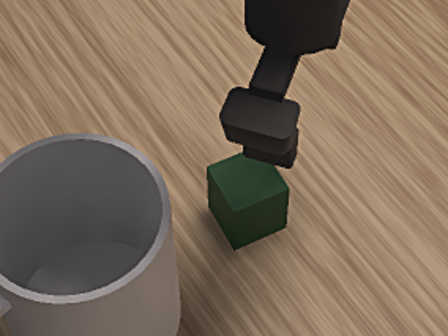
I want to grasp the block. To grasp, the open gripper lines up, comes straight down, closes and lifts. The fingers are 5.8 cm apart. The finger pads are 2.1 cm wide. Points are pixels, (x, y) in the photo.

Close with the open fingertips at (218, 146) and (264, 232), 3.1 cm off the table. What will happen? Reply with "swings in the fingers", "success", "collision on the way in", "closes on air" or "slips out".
success
